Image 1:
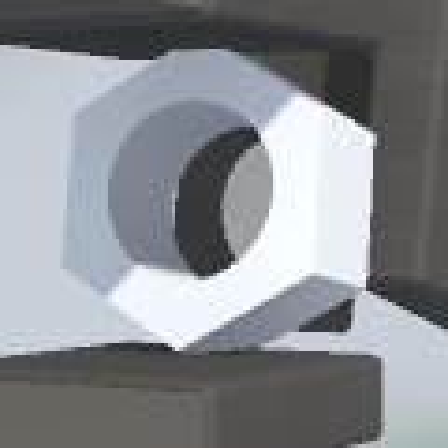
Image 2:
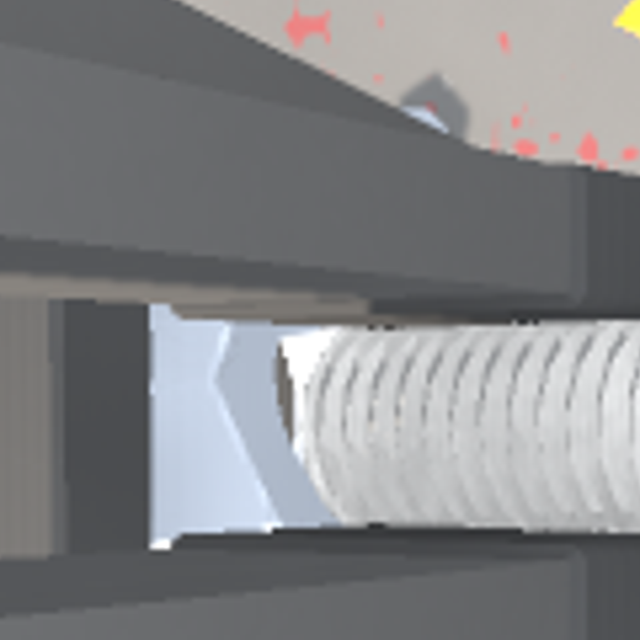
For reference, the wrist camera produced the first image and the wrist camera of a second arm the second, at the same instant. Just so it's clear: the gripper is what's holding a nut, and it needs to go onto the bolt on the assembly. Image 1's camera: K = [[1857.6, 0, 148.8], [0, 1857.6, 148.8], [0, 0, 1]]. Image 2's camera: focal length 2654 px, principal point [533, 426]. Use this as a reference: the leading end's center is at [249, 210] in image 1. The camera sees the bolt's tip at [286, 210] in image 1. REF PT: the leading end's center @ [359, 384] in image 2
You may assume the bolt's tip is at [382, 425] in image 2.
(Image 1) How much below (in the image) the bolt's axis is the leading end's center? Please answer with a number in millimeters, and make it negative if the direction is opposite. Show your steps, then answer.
Leading end at [249, 210], bolt at [286, 210]
Gap along the axis ≈ 1.8 mm
Pushed straight on, it lands at [261, 210]
Its miss has a component of 0.7 px toward the top of the picture
Scale that way ≈ 13.48 px/mm
Offset = 0.7 / 13.48 = 0.1 mm
=> -0.1
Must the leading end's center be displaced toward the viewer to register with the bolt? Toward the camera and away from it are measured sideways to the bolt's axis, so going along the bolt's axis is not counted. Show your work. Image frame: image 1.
Image 1: leading end at [249, 210], bolt at [286, 210]
Image 2: leading end at [359, 384], bolt at [382, 425]
Let g be the gap along the axis, d the offset away from image 1's camera, and s the offset downward in image 1
s ≈ -0.1 mm
In image 1 it looks 2.7 mm out along the axis: 0.48 g + 0.88 d = 2.7
In image 2 it looks 1.2 mm out along the axis: 0.66 g - 0.01 d - 0.75 s = 1.2
Solving: g = 1.7 mm, d = 2.1 mm
=> Yes
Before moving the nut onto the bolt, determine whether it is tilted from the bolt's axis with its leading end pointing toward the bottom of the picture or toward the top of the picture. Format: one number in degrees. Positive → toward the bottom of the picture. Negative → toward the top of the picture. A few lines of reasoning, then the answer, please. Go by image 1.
Leading end at [249, 210]
10 mm back along its center line: [189, 190]
If it were straight, that would be at [177, 210]
The difference has a component of 20.5 px toward the top of the picture
At about 14.47 px/mm, that's 20.5 / 14.47 = 1.4 mm
Its tail end leans asin(1.4 / 10) = 8° that way, so its leading end points toward the bottom of the picture
=> 8
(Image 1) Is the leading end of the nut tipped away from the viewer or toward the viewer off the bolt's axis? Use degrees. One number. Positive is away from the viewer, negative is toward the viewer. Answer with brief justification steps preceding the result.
Leading end at [249, 210]
10 mm back along its center line: [189, 190]
If it were straight, that would be at [177, 210]
The difference has a component of 11.3 px toward the viewer
At about 12.3 px/mm, that's 11.3 / 12.3 = 0.9 mm
Its tail end leans asin(0.9 / 10) = 5° that way, so its leading end points away from the viewer
=> 5
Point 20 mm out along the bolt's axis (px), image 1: [138, 211]
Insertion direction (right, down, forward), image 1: [0.54, 0.02, 0.84]
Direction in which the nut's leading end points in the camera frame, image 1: [0.46, 0.17, 0.87]
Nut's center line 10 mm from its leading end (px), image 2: [219, 402]
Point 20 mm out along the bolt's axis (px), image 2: [148, 425]
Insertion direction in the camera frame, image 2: [0.70, 0.00, -0.71]
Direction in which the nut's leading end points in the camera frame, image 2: [0.79, -0.09, -0.60]
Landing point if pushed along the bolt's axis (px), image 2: [381, 383]
